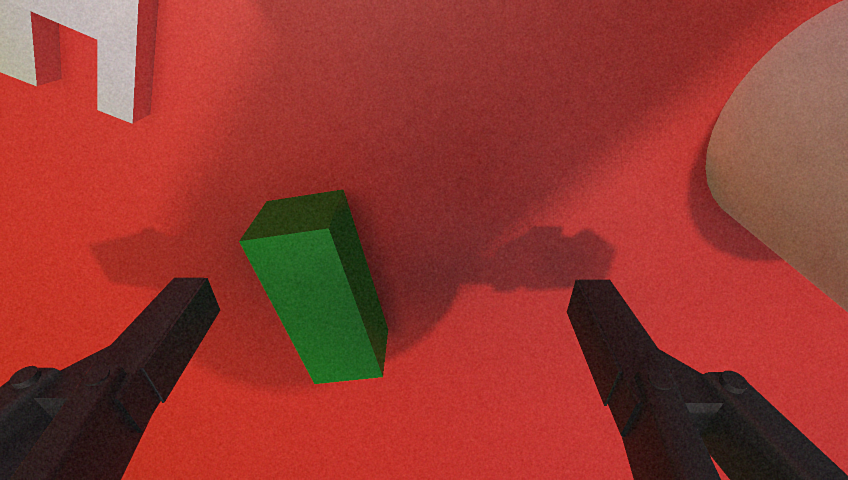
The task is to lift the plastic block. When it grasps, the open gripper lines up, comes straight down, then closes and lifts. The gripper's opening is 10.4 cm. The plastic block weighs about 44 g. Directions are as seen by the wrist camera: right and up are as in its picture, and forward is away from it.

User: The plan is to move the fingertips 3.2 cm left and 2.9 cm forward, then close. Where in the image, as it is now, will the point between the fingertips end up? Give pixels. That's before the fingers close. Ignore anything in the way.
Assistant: [309, 283]

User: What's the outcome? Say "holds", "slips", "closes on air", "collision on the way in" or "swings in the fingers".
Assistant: holds

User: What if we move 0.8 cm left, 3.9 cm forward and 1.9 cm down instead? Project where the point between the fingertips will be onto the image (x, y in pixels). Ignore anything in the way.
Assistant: [378, 329]

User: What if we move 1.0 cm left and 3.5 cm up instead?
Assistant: [356, 174]

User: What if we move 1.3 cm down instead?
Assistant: [391, 341]

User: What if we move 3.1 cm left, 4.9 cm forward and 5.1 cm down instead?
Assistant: [326, 402]

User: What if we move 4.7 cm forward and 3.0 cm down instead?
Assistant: [401, 353]

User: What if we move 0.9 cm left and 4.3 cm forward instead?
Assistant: [377, 280]
